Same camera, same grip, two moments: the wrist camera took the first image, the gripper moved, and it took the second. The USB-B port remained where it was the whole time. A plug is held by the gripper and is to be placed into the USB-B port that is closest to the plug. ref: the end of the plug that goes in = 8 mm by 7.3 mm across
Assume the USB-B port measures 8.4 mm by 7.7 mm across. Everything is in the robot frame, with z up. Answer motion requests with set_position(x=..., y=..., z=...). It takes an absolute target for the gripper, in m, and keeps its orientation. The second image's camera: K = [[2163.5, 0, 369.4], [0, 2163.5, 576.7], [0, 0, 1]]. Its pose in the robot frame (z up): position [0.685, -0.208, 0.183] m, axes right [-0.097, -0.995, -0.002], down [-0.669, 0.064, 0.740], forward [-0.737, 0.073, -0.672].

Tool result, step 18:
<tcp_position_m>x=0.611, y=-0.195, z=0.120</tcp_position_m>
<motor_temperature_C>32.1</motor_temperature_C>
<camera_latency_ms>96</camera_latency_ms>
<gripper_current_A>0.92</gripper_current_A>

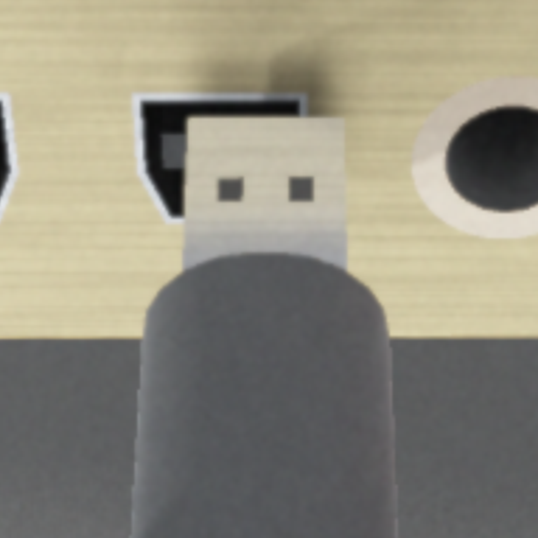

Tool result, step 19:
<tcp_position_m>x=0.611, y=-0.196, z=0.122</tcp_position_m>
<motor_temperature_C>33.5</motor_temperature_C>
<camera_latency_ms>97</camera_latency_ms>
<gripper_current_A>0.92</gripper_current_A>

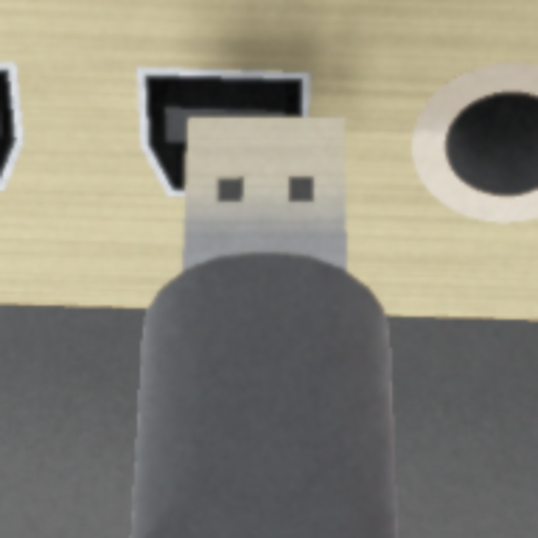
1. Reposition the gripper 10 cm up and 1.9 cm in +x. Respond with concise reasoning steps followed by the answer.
Now at x=0.611, y=-0.196, z=0.122
Move by x=0.019, y=0.000, z=0.100
x: 0.611 + 0.019 = 0.630
y: -0.196 + 0.000 = -0.196
z: 0.122 + 0.100 = 0.222
So: set_position(x=0.630, y=-0.196, z=0.222)
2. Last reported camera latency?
97 ms
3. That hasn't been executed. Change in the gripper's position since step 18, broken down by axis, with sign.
x=0.000, y=-0.001, z=0.002
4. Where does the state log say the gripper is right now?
x=0.611, y=-0.196, z=0.122
